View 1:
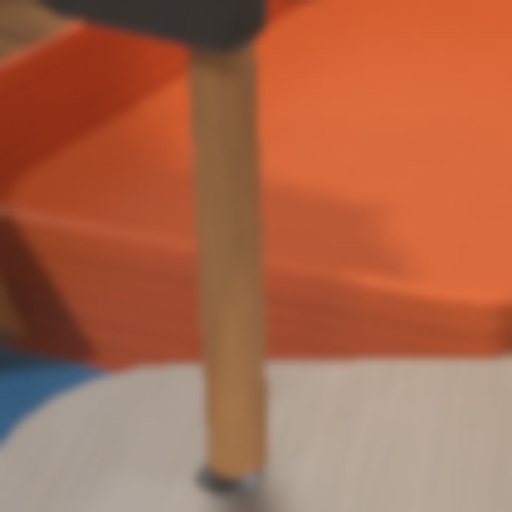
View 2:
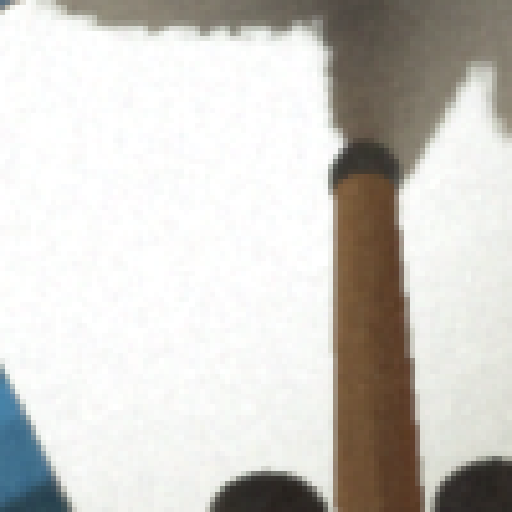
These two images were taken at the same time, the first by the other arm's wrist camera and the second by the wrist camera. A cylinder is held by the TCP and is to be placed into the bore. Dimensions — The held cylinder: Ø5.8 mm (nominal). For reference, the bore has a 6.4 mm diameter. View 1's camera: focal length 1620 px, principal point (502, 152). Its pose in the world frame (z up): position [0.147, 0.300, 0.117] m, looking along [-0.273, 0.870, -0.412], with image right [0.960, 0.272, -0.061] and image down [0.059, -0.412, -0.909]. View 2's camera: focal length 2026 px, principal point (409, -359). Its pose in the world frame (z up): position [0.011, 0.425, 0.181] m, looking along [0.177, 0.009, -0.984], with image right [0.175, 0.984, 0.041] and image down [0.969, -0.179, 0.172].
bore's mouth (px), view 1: (228, 474)
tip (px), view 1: (238, 457)
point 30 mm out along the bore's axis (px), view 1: (184, 189)
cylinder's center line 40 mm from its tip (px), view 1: (222, 67)
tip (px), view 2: (365, 205)
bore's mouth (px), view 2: (363, 177)
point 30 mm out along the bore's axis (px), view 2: (371, 373)
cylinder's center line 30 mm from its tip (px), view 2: (377, 454)
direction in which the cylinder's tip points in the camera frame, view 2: [-0.05, -0.28, 0.96]
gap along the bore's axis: 2.1 mm
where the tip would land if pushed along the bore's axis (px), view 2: (364, 193)
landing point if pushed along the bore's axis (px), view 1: (241, 476)
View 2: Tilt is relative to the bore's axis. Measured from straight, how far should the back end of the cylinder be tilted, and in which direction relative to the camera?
6°, toward the camera
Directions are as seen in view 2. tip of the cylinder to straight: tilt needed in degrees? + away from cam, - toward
+6°
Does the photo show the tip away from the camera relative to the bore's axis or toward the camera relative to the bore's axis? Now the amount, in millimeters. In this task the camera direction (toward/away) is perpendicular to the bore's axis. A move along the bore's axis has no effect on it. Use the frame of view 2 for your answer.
away, 1.4 mm
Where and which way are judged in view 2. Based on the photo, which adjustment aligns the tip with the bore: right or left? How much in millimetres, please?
0.0 mm
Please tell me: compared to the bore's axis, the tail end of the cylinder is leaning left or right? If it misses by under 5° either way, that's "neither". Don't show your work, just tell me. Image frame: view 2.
neither
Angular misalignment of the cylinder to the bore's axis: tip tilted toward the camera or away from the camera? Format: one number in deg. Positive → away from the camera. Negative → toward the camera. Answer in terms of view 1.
4
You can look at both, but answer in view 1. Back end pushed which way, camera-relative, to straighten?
Away from the camera.
